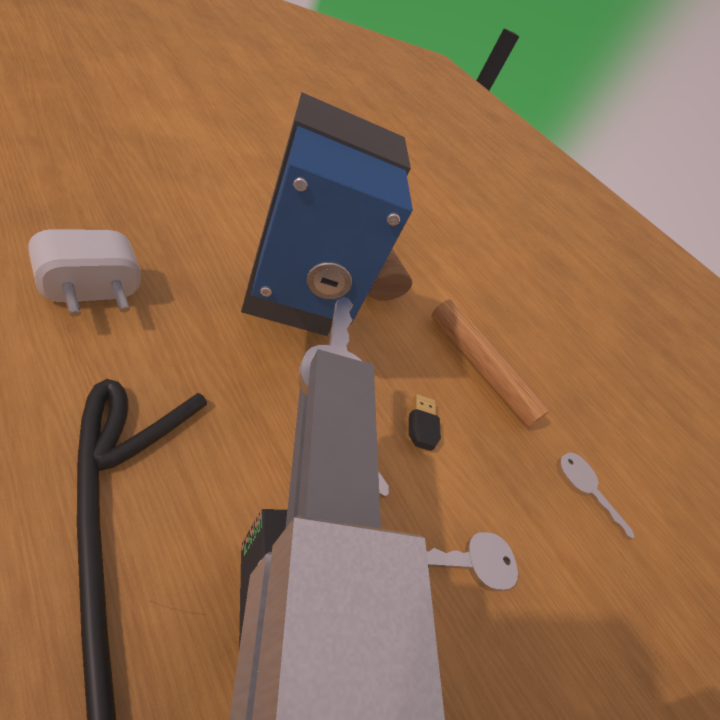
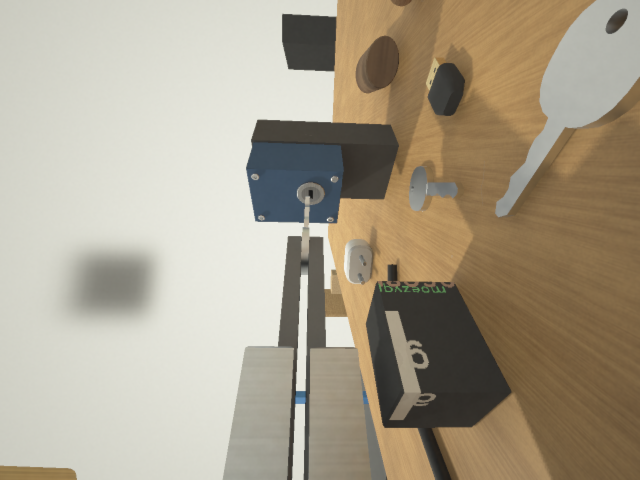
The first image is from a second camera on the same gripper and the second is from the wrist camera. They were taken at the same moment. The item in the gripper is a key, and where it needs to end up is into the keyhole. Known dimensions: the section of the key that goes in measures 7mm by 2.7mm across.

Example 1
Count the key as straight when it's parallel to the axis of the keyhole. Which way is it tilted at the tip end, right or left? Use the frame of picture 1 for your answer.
right
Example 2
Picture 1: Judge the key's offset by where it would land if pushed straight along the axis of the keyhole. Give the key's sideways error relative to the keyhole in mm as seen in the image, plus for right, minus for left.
+6.7 mm
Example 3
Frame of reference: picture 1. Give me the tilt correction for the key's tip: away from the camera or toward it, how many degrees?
Toward the camera, 2°
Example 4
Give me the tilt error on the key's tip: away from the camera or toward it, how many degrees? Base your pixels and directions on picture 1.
Away from the camera, 2°
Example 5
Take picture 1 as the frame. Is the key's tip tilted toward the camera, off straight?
No.
